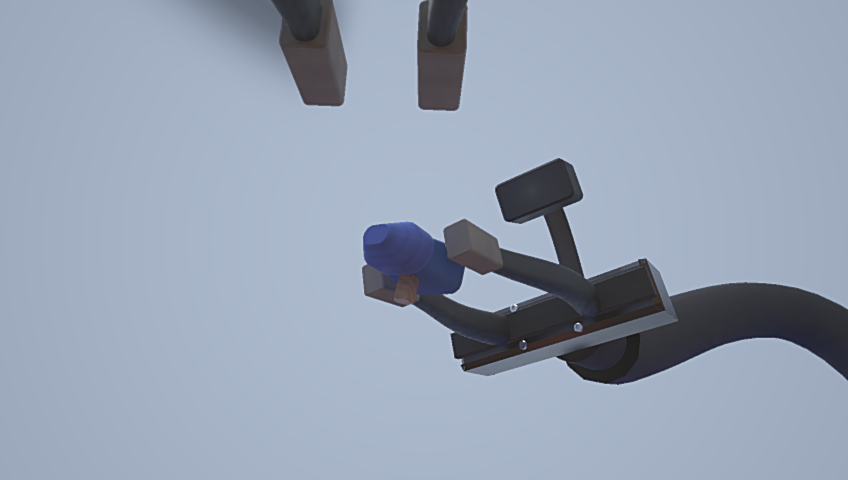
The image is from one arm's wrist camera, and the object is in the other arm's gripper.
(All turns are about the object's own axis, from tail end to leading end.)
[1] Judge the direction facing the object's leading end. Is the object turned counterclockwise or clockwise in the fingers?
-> Clockwise
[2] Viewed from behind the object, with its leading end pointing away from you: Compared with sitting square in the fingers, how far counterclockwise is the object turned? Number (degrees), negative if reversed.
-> +19
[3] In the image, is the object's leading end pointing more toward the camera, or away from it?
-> Toward
